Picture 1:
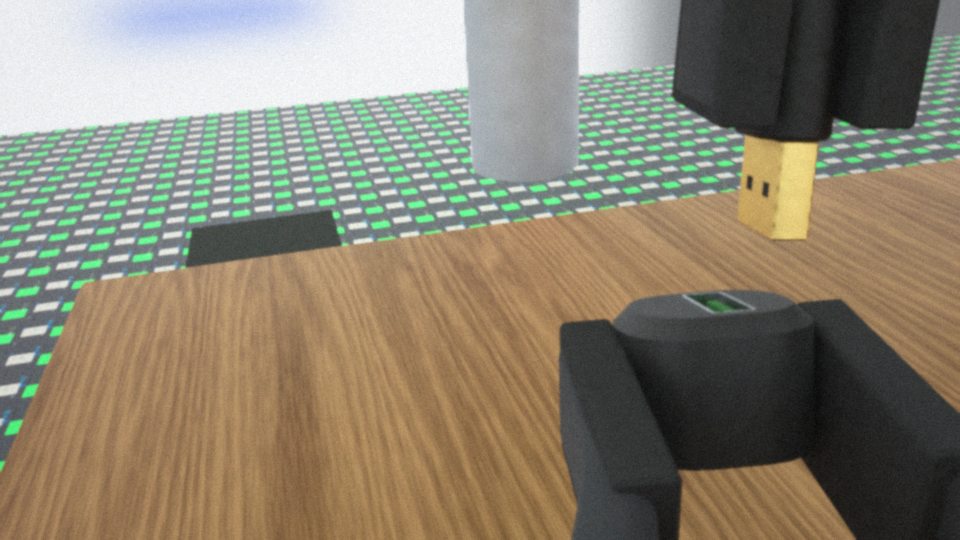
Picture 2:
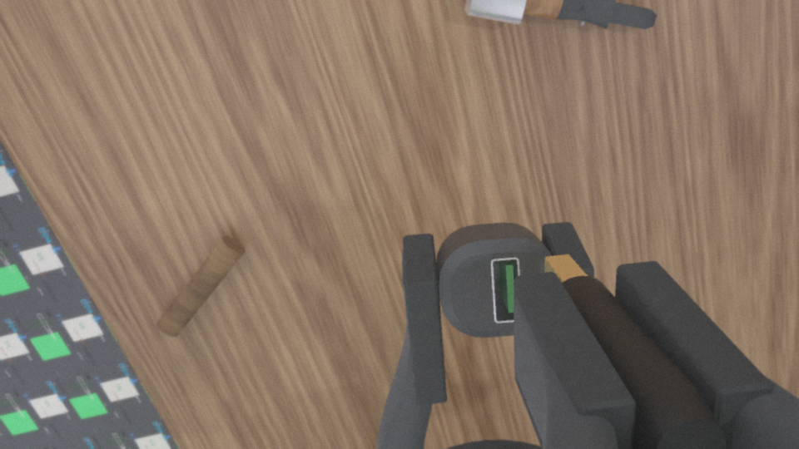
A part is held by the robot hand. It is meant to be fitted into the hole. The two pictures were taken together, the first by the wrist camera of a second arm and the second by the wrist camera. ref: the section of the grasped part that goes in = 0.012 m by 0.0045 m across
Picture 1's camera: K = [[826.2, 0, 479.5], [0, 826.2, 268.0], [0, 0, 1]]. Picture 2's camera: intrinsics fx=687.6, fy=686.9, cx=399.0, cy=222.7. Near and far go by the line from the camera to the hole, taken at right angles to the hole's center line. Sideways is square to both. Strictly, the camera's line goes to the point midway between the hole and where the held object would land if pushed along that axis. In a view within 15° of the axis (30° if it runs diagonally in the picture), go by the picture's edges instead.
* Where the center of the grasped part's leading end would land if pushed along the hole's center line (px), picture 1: (771, 293)
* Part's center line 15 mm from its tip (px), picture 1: (783, 110)
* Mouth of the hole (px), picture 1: (716, 302)
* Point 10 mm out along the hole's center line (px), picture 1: (714, 222)
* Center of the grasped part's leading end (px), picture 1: (770, 230)
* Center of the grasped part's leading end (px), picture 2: (557, 286)
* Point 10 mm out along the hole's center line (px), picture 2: (514, 306)
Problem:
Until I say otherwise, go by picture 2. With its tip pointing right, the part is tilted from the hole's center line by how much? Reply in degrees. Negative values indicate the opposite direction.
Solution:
-1
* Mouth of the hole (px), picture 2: (506, 290)
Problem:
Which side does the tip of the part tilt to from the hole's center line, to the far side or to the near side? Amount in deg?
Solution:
9 deg to the near side
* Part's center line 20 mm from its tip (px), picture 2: (595, 337)
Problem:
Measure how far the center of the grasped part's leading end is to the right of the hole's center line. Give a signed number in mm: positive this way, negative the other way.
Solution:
8.5
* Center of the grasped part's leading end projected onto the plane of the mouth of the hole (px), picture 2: (548, 273)
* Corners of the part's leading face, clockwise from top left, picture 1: (736, 220), (769, 220), (808, 241), (771, 241)
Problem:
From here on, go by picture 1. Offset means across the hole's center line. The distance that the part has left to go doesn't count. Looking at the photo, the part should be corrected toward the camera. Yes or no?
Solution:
Yes
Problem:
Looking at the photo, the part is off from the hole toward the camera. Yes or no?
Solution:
No
